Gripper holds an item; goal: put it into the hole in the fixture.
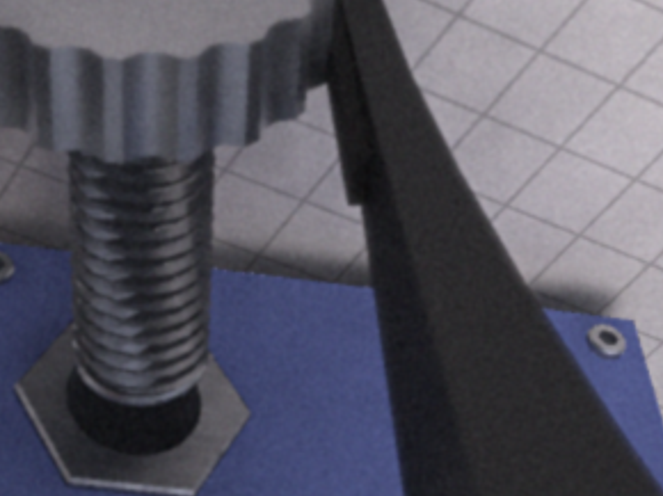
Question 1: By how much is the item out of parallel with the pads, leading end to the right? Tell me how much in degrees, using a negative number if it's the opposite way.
0
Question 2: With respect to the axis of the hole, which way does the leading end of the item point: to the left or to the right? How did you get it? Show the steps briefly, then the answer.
Leading end at [141, 358]
30 mm back along its center line: [141, 153]
If it were straight, that would be at [185, 177]
The difference has a component of 49.5 px to the left
At about 9.47 px/mm, that's 49.5 / 9.47 = 5.2 mm
Its back end leans asin(5.2 / 30) = 10° that way, so its leading end points to the right
=> right
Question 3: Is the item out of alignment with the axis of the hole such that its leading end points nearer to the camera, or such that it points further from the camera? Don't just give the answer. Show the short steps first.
Leading end at [141, 358]
30 mm back along its center line: [141, 153]
If it were straight, that would be at [185, 177]
The difference has a component of 16.3 px further from the camera
At about 6.56 px/mm, that's 16.3 / 6.56 = 2.5 mm
Its back end leans asin(2.5 / 30) = 5° that way, so its leading end points nearer to the camera
=> nearer
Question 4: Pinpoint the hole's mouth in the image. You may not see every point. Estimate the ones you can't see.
[133, 396]
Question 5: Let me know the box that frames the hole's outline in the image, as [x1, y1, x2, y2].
[65, 341, 201, 455]
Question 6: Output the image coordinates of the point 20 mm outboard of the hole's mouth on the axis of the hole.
[161, 284]
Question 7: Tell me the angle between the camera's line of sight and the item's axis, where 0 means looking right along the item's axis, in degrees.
45°
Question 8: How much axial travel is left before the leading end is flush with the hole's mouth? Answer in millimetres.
5.8 mm
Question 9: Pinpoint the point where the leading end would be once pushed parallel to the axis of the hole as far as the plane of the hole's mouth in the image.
[133, 389]
